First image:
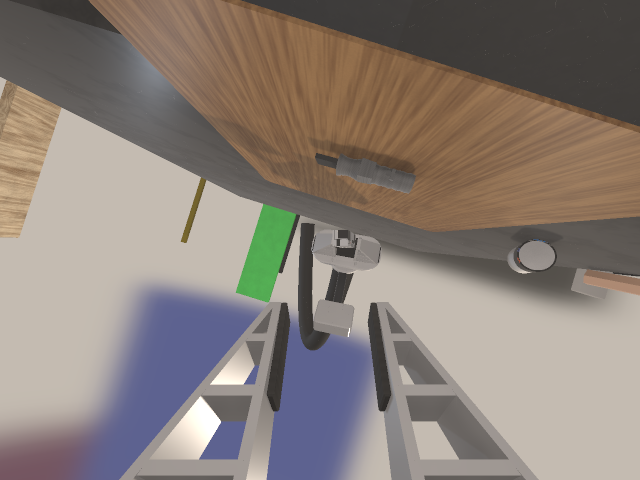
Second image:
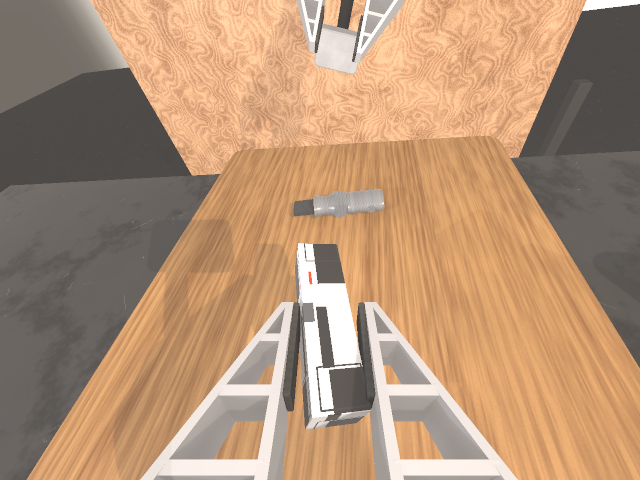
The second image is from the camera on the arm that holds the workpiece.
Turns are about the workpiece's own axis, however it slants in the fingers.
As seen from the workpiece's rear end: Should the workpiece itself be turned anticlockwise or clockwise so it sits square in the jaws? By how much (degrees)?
Anticlockwise, 10.0°

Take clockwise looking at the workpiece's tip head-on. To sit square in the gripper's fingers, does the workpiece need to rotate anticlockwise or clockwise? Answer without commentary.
Clockwise

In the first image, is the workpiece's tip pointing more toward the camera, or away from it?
Toward
